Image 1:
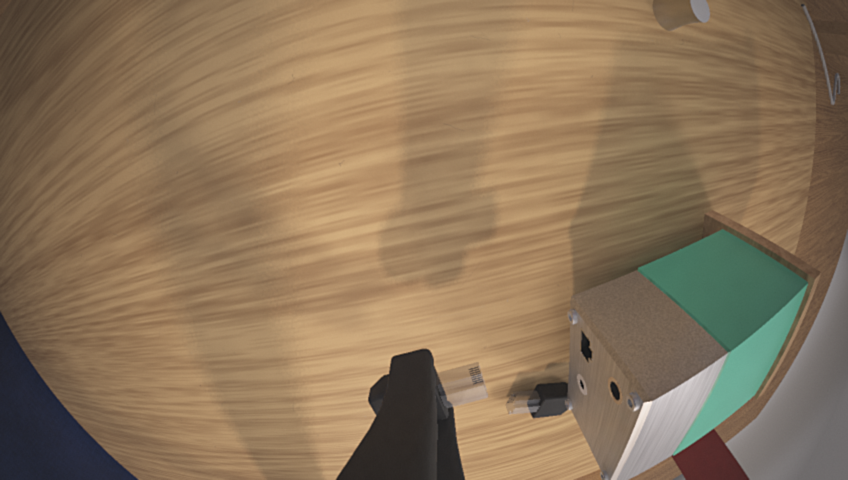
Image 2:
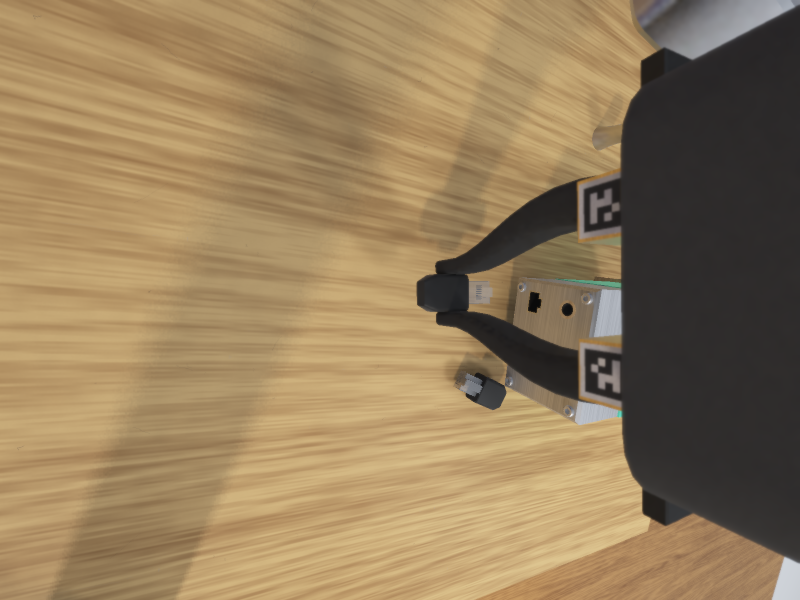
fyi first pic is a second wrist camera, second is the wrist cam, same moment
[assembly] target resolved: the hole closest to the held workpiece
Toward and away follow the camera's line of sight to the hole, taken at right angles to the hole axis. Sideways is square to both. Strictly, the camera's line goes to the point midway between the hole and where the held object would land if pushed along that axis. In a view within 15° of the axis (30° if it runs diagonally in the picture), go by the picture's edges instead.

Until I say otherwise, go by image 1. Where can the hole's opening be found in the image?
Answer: [585, 346]

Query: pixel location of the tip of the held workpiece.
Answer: [483, 379]

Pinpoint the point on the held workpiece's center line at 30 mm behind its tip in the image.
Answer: [399, 400]

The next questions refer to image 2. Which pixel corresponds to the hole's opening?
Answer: [533, 302]

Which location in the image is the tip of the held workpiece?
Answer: [485, 292]

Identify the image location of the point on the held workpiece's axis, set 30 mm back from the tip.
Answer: [437, 293]

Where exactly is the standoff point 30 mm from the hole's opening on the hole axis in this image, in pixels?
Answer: [494, 301]

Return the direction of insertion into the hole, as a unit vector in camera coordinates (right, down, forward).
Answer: [0.89, 0.01, 0.46]

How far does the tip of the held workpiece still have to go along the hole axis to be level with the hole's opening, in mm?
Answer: 40 mm

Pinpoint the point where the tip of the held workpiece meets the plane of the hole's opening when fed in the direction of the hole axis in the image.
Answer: [539, 293]

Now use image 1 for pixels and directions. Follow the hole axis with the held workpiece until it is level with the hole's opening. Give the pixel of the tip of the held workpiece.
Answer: [590, 342]

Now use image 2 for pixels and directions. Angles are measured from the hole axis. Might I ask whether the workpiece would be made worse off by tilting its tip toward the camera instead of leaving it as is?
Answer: Yes

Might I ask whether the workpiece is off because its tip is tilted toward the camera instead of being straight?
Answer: Yes

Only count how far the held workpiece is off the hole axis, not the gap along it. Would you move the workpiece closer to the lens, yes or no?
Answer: No

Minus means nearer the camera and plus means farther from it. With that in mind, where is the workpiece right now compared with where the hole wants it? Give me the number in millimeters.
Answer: -4 mm

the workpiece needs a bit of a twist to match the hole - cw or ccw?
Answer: cw

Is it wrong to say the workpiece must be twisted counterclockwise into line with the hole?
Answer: Yes
